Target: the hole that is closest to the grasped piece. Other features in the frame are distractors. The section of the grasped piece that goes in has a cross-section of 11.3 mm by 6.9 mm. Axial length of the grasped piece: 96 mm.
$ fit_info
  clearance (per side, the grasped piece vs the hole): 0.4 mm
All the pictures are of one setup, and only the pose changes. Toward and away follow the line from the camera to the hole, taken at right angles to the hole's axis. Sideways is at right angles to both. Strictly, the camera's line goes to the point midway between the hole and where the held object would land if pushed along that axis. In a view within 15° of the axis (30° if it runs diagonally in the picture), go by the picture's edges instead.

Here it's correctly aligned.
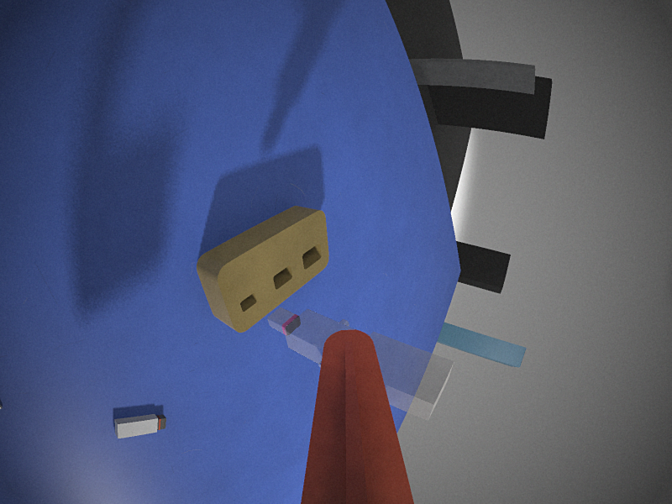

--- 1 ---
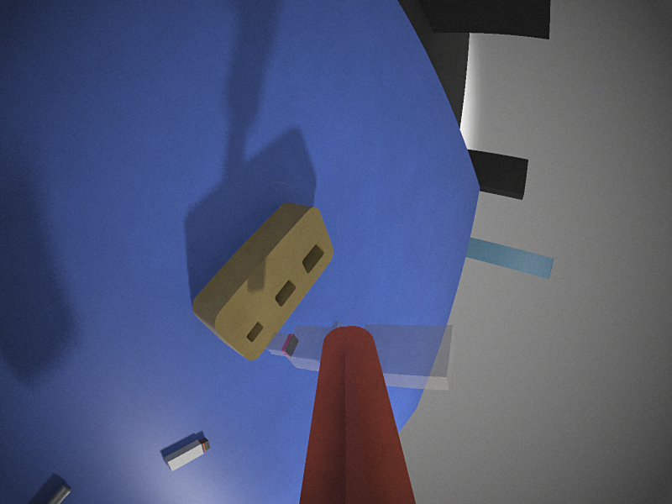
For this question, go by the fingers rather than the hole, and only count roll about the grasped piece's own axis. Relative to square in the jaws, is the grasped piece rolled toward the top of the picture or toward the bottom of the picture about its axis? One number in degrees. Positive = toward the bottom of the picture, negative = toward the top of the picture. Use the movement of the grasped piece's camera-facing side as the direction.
14

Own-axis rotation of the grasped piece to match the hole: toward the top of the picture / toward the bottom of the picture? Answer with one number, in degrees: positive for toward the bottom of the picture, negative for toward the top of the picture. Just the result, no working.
3
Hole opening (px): (255, 331)

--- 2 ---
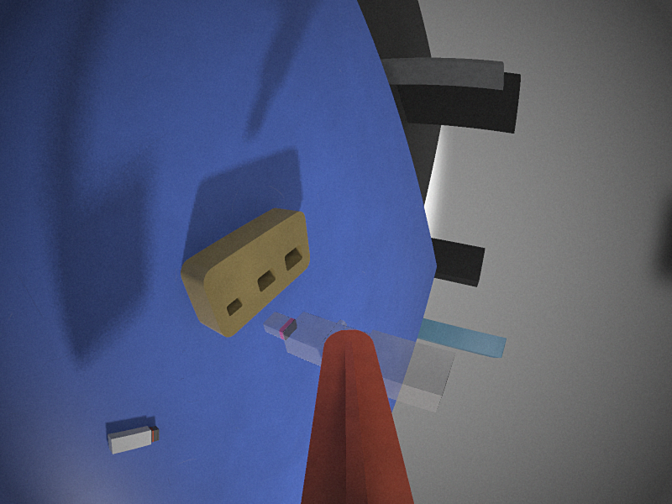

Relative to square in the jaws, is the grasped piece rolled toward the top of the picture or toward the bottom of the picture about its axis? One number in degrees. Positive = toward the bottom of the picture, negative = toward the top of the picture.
0

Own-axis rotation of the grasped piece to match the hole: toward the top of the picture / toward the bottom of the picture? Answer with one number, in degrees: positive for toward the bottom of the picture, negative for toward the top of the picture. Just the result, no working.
0

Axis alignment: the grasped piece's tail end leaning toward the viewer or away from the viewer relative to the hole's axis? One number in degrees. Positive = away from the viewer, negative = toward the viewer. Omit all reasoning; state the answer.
0
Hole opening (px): (234, 306)

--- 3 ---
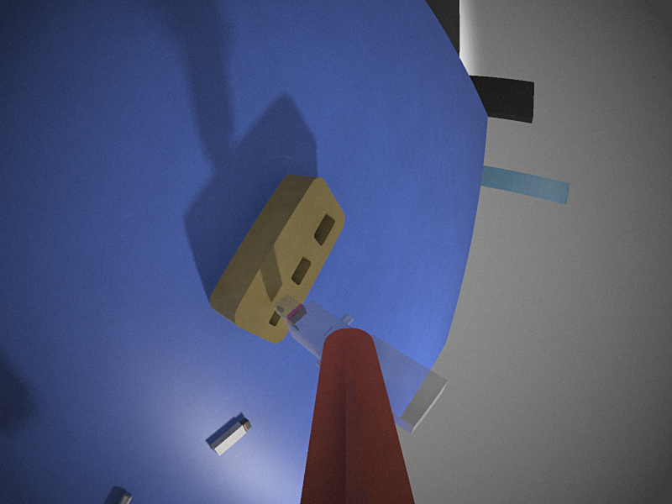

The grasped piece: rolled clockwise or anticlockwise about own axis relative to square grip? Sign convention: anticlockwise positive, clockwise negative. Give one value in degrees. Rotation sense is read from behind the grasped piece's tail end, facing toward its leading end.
11

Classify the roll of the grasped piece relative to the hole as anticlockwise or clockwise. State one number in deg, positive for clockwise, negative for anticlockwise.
21

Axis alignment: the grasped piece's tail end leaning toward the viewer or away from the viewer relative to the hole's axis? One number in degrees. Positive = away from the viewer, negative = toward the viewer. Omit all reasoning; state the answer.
-1
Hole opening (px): (276, 316)

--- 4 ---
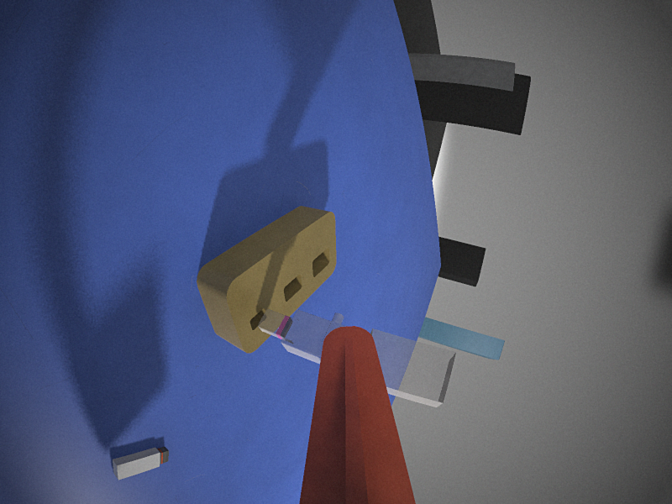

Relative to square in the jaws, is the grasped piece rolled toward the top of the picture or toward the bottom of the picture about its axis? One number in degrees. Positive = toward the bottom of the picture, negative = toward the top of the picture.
21

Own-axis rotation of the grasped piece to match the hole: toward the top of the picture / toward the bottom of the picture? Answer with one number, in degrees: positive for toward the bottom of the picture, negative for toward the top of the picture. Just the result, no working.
-21

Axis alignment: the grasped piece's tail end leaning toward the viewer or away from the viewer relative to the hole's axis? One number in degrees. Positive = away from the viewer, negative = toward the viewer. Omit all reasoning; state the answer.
7
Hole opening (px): (258, 319)

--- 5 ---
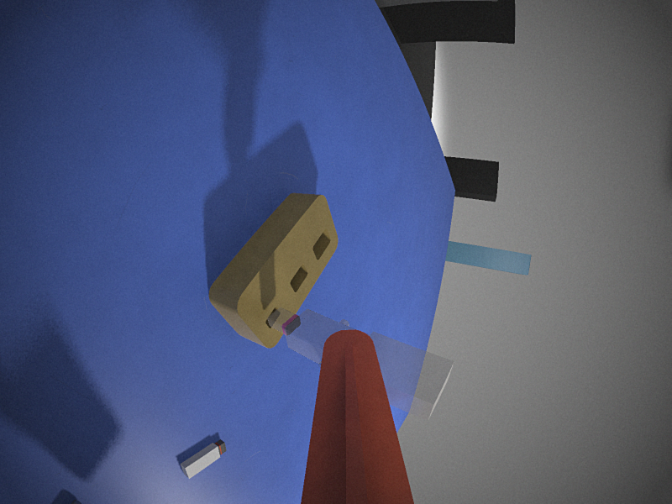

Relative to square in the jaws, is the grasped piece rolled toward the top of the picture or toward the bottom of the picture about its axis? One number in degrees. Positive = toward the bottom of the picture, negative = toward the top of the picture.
0

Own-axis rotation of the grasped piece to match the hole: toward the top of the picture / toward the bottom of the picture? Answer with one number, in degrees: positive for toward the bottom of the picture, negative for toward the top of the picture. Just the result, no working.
17

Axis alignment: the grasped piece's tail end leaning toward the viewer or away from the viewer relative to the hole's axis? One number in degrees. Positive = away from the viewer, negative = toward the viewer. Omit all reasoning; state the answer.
-2
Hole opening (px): (273, 317)

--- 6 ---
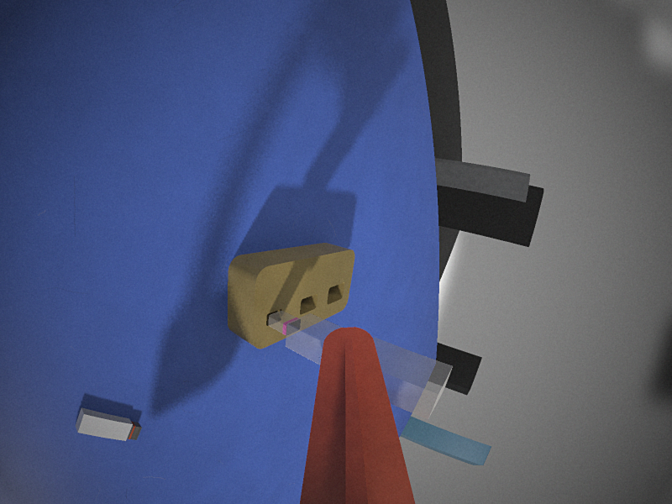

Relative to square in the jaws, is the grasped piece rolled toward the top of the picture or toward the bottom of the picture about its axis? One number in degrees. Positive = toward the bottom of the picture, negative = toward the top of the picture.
-20

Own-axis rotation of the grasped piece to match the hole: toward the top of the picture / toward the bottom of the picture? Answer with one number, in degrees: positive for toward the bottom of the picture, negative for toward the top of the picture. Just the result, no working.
0

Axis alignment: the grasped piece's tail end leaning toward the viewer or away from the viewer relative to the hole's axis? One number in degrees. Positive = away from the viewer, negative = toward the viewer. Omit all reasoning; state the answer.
0
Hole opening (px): (274, 317)

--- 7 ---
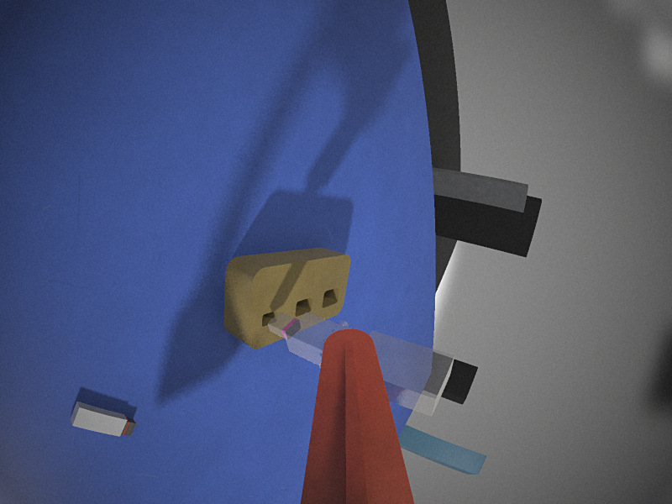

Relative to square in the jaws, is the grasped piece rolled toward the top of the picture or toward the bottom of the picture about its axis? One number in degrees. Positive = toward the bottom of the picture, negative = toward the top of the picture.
0

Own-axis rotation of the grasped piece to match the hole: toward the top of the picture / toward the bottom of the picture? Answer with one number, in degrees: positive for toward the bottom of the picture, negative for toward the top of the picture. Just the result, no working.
-22

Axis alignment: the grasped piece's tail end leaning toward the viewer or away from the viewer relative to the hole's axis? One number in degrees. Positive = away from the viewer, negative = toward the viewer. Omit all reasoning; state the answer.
-2
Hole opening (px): (269, 318)
